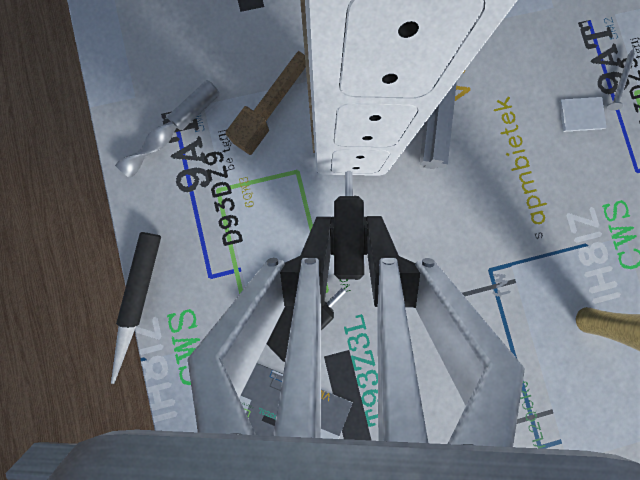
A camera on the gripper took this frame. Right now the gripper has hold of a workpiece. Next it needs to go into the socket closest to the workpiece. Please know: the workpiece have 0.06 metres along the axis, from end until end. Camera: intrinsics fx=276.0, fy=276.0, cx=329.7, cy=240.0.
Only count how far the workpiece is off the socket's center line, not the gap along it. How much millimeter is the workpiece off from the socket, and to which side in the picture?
5.5 mm to the left
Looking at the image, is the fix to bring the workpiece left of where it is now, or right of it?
The fix is to bring it right.
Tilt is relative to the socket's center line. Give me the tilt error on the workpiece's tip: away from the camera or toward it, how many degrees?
Away from the camera, 2°
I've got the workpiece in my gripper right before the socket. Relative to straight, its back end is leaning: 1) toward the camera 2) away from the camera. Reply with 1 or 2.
1
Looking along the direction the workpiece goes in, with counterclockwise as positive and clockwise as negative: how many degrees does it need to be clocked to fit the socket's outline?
-6°
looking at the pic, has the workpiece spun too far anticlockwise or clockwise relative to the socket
anticlockwise
